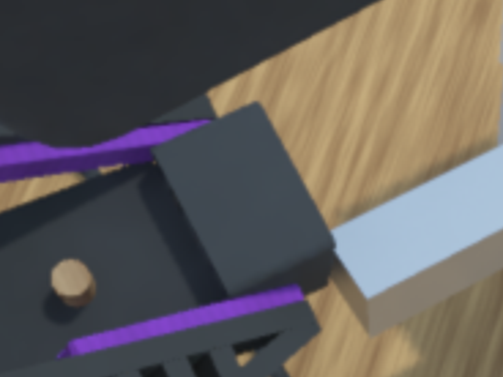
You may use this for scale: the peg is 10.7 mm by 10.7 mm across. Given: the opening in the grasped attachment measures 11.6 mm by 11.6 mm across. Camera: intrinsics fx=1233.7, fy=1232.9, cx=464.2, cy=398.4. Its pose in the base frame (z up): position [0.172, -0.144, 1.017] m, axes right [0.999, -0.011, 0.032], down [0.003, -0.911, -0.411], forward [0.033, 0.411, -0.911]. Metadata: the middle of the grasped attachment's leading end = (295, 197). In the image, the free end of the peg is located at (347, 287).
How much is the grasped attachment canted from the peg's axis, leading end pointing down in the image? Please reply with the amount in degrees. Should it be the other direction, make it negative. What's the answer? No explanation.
1.0

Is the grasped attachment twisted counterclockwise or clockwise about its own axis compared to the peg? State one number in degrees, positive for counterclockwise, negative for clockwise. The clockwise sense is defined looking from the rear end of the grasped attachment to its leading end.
-16.2

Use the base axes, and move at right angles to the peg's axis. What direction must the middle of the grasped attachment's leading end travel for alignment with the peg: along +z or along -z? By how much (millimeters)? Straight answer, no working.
-z, 6.5 mm

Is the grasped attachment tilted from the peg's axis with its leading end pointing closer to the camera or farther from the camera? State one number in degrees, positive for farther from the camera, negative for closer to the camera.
-1.8

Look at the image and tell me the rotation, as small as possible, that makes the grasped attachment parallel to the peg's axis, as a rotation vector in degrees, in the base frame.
[-1, 1, 2]

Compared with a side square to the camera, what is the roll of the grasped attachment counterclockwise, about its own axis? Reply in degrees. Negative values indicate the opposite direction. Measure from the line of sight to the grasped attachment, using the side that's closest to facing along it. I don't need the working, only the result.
16.1

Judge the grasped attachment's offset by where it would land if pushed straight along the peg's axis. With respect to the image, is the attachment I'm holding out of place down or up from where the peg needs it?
up
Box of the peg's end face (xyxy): [323, 234, 370, 338]
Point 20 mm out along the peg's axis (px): (207, 360)
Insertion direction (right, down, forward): [0.85, -0.47, 0.24]

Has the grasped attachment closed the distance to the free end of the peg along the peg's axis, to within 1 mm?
Yes
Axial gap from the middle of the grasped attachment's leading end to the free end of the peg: 0.6 mm
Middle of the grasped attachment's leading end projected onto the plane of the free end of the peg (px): (300, 195)
